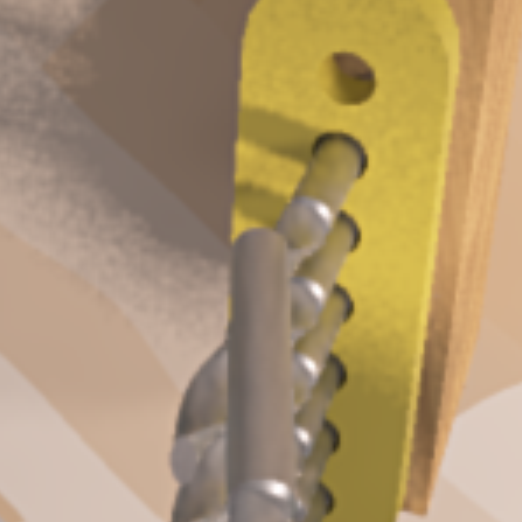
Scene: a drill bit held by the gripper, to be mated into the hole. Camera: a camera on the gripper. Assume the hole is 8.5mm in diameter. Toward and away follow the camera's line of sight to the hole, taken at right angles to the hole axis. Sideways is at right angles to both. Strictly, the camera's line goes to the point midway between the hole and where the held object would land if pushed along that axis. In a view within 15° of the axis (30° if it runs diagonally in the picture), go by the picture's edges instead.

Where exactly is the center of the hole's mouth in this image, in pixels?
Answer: (346, 78)
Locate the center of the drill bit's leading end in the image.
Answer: (259, 247)
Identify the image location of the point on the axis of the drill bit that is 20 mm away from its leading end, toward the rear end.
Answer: (260, 374)
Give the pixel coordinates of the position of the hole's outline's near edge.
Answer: (359, 56)
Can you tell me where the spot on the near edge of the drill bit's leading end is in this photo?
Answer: (268, 230)
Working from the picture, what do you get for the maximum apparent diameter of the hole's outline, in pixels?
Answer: 61
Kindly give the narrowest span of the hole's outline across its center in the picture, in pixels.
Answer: 51
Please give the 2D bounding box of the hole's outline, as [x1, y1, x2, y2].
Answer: [317, 51, 376, 105]
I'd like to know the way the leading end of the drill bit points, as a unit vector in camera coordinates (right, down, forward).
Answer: [0.01, -0.43, 0.90]
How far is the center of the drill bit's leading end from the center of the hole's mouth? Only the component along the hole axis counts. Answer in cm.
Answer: 4.1 cm
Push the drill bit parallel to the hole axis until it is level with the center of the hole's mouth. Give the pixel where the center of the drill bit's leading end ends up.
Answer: (350, 81)
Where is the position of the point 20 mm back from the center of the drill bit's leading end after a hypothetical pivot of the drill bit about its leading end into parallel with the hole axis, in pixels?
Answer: (198, 358)
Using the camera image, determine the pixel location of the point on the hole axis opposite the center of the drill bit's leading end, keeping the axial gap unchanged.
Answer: (254, 243)
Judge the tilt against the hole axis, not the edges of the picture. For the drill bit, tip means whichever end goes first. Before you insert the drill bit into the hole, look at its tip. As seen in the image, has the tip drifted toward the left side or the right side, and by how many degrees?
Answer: The left side, 18 degrees
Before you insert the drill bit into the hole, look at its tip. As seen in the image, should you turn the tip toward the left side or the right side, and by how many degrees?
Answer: The right side, 18 degrees
